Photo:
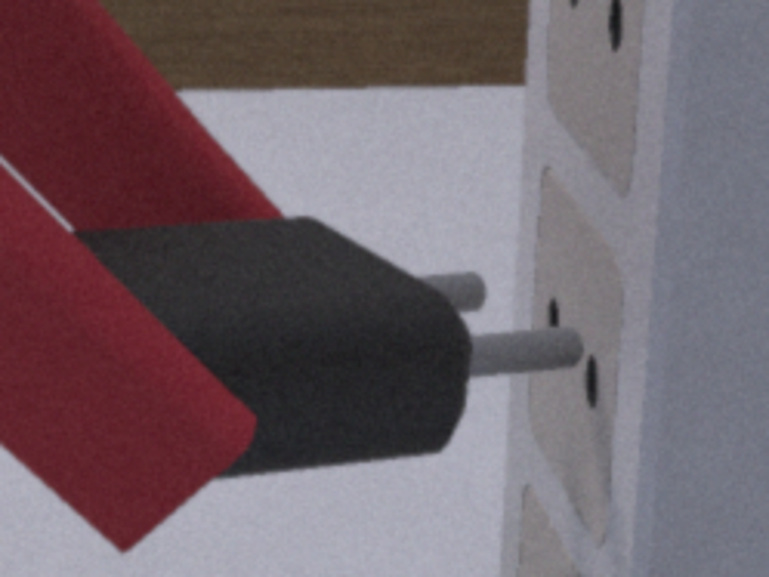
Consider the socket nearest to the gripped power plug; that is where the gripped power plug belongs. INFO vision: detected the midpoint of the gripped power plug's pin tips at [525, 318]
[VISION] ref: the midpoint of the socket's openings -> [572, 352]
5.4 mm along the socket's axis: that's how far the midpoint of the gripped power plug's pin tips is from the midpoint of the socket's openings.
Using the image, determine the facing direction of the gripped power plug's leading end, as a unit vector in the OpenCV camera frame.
[0.84, -0.14, 0.53]
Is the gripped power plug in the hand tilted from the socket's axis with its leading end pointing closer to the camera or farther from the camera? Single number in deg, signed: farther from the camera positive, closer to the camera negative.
21.4
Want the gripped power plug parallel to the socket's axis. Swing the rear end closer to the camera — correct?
no
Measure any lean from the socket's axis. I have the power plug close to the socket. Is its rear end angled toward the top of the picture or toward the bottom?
Bottom
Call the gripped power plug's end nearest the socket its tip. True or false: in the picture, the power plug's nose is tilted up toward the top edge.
True
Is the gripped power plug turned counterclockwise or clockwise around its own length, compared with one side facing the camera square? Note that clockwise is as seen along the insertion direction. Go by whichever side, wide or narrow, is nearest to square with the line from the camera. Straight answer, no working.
clockwise
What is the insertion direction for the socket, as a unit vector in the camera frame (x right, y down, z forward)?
[0.98, -0.04, 0.20]
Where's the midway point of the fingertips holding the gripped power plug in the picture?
[219, 380]
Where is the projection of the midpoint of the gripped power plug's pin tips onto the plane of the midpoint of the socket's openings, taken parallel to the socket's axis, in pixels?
[574, 317]
